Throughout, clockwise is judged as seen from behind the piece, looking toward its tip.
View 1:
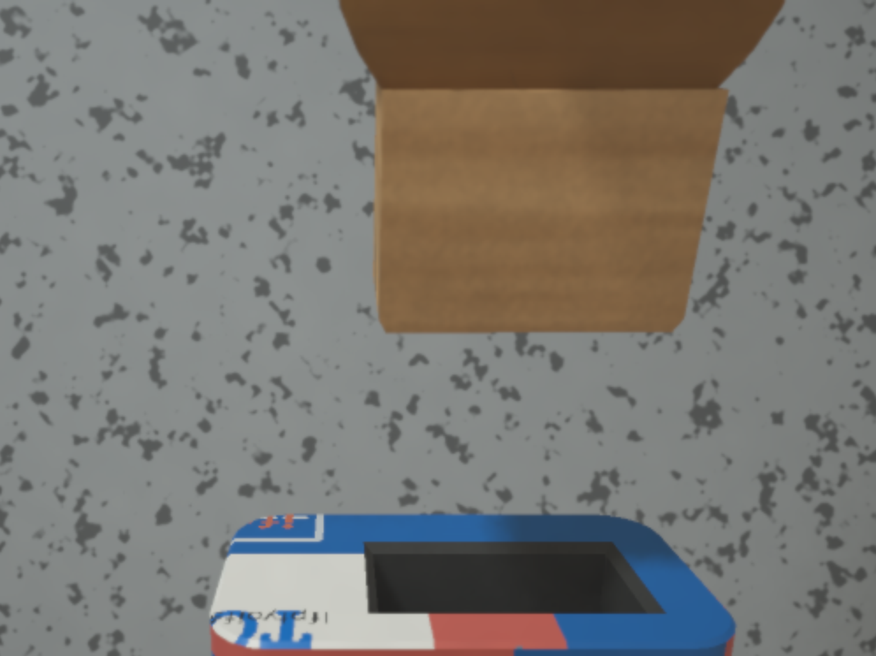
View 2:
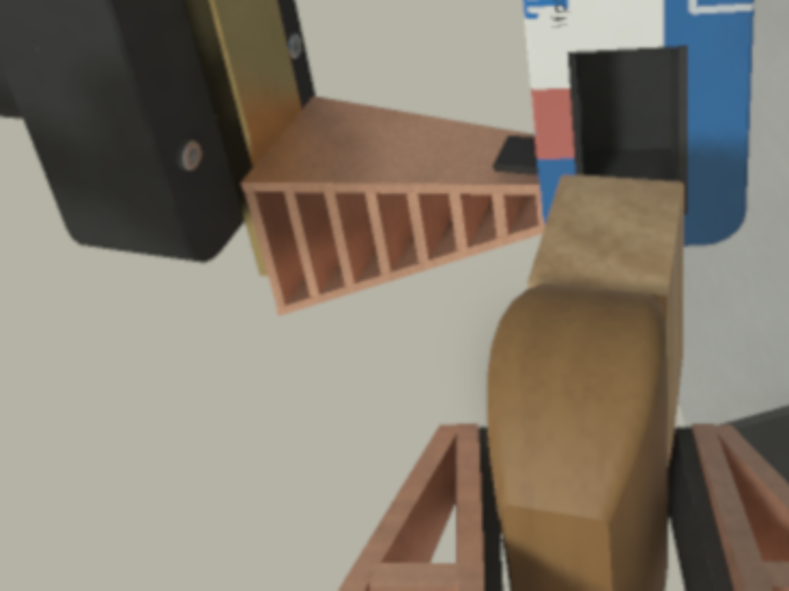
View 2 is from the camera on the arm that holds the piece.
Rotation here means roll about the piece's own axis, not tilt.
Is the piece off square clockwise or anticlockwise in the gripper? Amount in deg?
anticlockwise, 6.9 degrees
